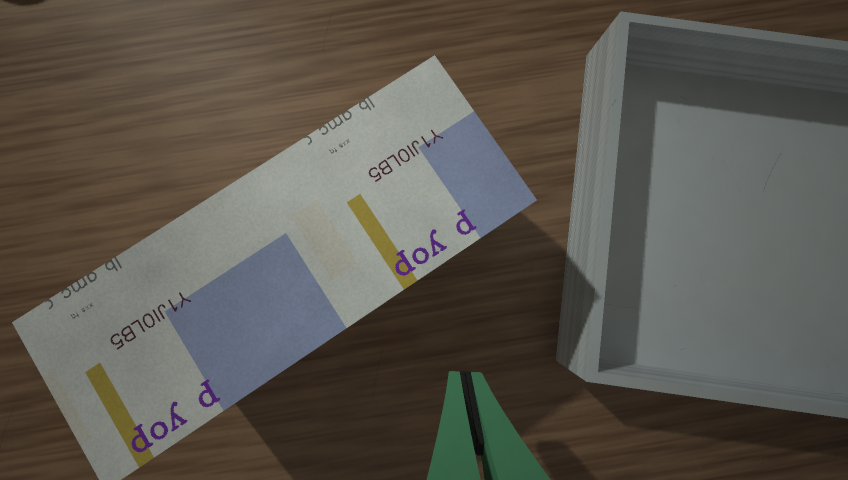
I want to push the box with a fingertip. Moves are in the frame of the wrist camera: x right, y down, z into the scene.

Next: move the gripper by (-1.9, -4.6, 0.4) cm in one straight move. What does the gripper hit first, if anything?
The box

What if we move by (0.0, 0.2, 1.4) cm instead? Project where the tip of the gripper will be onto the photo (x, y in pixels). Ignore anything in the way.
(459, 365)
